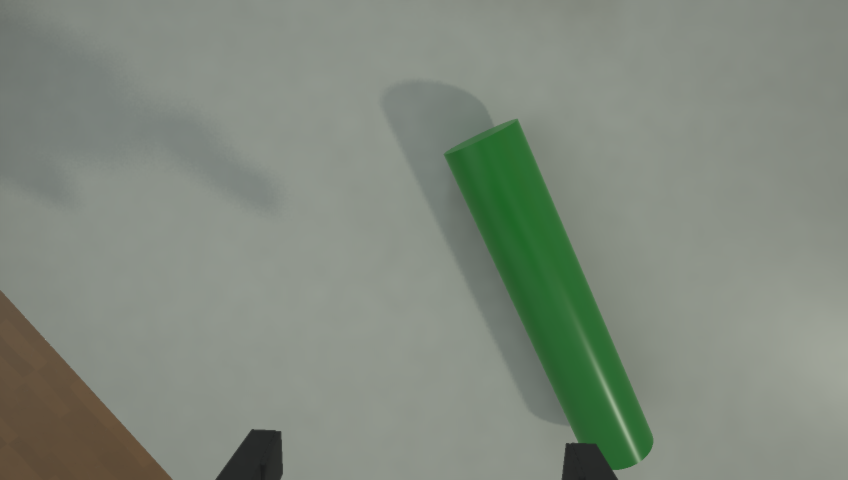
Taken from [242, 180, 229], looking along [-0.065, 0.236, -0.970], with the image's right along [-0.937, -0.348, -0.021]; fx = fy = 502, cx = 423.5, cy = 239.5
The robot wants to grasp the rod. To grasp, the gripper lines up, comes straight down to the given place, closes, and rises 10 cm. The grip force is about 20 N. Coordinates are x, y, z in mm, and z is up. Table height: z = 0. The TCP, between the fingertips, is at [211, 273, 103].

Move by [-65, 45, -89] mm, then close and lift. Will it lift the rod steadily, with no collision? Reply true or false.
false

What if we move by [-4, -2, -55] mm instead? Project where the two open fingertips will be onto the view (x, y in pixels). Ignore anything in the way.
[335, 360] and [541, 368]

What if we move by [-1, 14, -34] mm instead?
[301, 423] and [526, 432]

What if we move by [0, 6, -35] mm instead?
[306, 402] and [532, 411]
